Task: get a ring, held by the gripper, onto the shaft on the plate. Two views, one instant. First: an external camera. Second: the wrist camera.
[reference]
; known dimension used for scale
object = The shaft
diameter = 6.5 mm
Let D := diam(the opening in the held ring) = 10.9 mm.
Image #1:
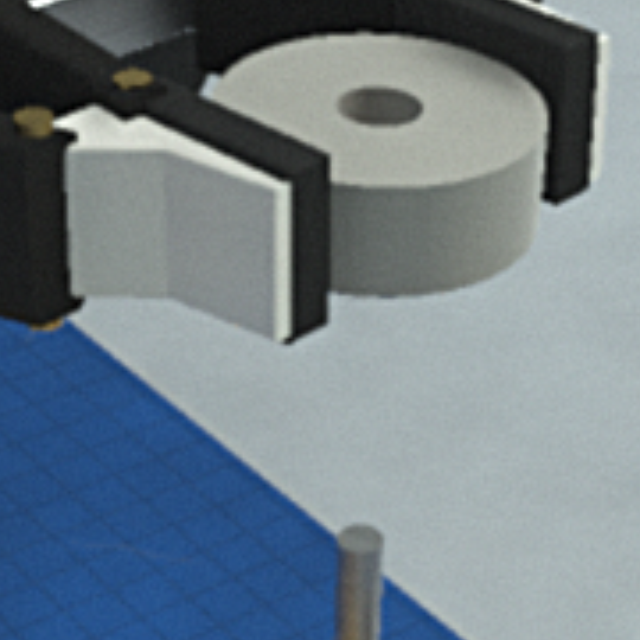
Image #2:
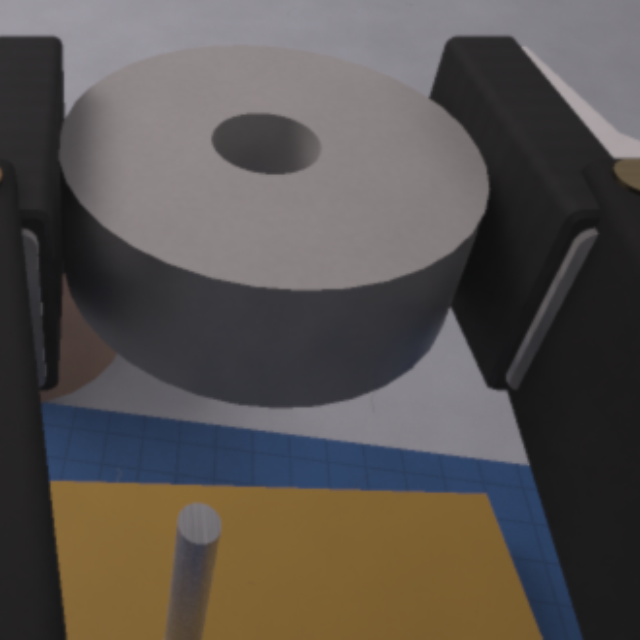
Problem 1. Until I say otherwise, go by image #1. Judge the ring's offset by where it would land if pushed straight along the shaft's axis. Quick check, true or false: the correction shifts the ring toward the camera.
False

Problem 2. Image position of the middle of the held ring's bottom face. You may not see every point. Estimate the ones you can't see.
(374, 214)

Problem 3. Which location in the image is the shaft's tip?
(360, 538)

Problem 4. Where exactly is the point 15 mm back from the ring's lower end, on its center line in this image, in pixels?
(379, 108)

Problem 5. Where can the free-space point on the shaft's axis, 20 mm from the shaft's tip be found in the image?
(365, 417)

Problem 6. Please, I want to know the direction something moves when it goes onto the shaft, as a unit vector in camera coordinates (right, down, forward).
[-0.07, 0.87, 0.50]

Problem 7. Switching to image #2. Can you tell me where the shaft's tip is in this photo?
(199, 523)

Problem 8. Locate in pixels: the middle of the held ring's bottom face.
(249, 255)

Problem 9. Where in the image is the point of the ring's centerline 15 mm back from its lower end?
(265, 144)

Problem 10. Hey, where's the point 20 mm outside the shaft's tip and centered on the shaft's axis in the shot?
(210, 443)

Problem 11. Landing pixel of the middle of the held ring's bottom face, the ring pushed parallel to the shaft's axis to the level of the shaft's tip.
(209, 512)

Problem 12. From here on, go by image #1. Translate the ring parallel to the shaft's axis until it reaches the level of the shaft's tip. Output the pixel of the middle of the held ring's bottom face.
(360, 549)
